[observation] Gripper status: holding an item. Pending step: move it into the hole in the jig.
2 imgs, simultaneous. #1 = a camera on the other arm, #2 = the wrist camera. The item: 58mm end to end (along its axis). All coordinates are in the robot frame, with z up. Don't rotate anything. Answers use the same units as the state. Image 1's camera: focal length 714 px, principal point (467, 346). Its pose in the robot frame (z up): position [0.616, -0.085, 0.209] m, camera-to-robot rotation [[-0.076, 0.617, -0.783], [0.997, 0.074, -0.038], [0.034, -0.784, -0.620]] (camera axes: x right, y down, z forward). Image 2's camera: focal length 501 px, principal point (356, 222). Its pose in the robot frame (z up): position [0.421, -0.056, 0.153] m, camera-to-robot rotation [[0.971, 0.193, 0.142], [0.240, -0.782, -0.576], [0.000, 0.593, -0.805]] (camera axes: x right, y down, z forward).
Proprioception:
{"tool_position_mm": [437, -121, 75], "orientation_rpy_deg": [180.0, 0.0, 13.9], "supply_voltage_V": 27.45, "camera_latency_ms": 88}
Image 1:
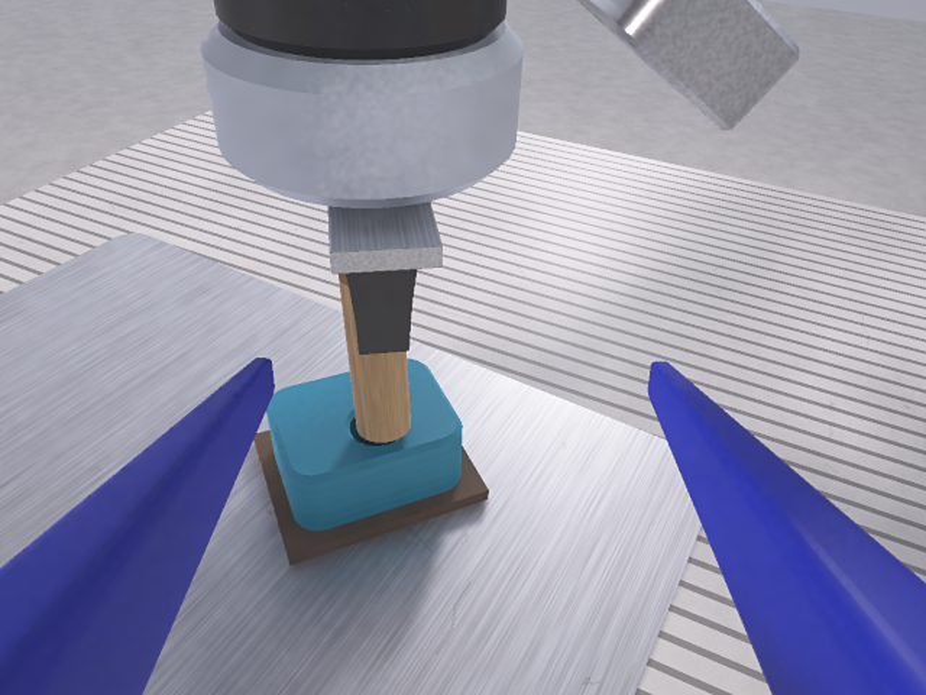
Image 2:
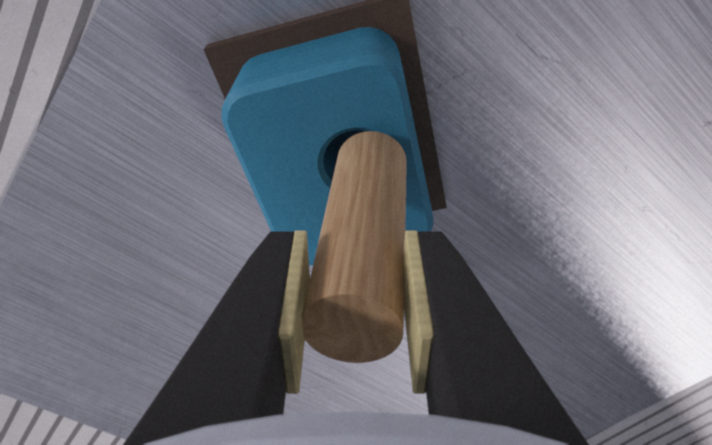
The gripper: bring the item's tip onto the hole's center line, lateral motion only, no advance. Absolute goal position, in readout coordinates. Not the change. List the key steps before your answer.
Now at [437, -121, 75]
Move by [-3, -3, 0]
x: 437 - 3 = 434
y: -121 - 3 = -124
z: 75 + 0 = 75
Answer: [434, -124, 75]
